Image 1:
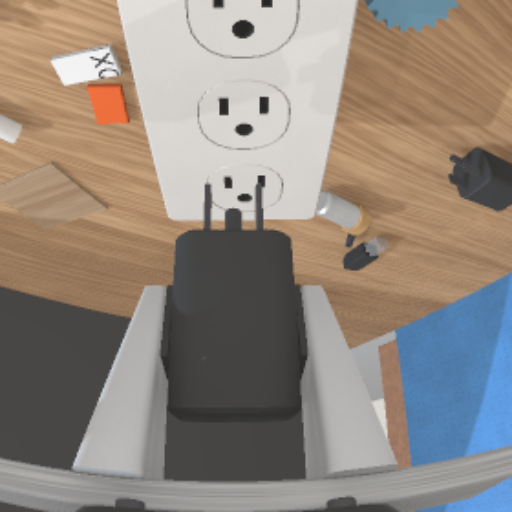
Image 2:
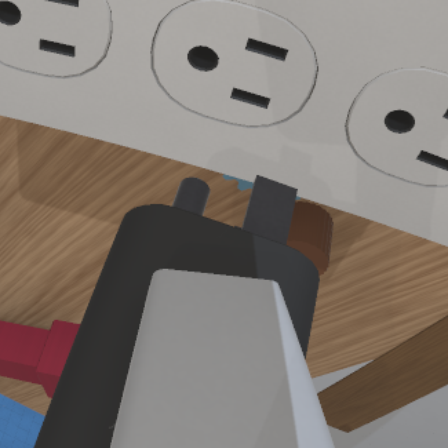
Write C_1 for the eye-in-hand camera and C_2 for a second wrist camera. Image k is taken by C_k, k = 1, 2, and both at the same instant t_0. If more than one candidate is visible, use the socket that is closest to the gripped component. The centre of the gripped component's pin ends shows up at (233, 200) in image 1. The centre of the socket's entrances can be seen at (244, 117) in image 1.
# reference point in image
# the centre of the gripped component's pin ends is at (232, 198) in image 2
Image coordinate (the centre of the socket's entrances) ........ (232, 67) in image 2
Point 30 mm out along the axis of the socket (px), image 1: (245, 193)
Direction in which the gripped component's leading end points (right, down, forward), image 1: [-0.01, -0.81, 0.58]
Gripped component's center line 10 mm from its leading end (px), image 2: (217, 248)
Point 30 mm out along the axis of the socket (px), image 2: (201, 174)
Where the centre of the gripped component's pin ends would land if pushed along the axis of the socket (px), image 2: (264, 62)
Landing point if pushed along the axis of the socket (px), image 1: (233, 105)
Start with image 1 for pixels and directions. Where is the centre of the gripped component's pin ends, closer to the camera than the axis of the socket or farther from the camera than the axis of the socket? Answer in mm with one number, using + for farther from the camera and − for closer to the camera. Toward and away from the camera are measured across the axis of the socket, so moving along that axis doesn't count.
-5.5
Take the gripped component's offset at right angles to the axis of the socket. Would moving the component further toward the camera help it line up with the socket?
No
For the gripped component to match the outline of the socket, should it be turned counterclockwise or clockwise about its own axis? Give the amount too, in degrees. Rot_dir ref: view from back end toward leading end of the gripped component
1.5° counterclockwise
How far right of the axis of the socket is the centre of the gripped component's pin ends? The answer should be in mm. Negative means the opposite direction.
-3.3
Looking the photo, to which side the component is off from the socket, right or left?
Left
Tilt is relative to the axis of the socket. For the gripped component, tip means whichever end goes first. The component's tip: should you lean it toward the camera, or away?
away
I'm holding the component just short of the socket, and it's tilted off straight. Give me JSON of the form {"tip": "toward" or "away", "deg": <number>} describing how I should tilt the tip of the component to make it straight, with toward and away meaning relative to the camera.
{"tip": "away", "deg": 1.9}
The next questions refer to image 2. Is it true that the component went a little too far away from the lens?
No
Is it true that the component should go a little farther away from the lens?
Yes
